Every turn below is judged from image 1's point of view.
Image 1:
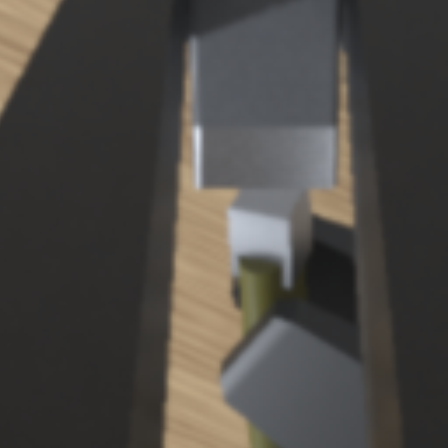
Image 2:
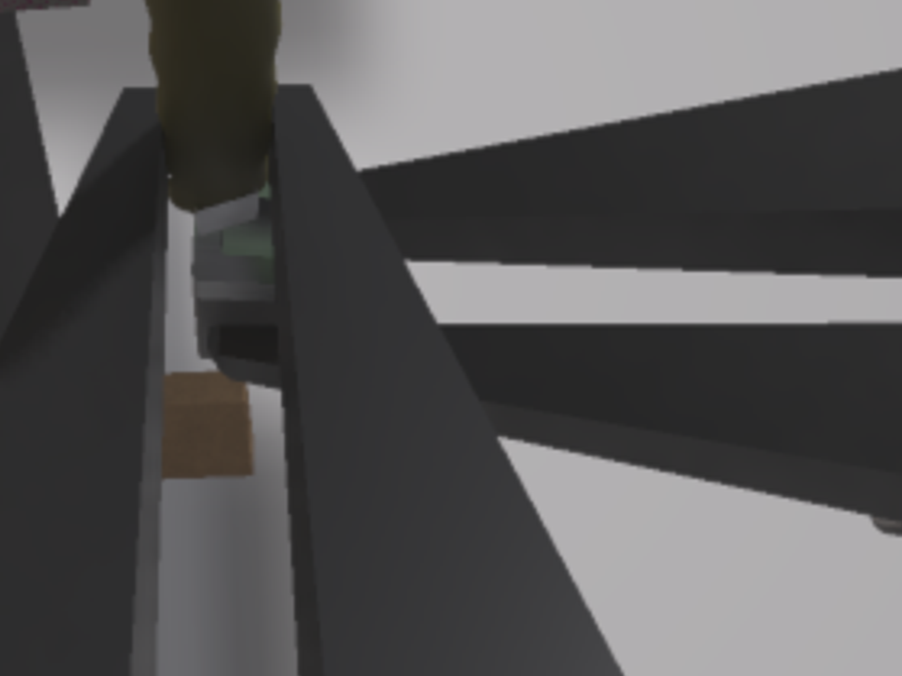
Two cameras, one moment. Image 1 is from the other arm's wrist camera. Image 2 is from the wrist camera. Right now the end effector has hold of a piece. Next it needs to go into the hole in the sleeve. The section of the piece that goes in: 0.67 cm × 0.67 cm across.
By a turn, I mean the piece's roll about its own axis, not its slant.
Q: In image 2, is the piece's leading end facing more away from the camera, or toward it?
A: away

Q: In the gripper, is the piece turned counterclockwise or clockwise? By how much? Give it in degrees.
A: clockwise, 17°

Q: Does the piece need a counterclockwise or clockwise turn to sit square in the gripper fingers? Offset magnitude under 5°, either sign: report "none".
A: counterclockwise
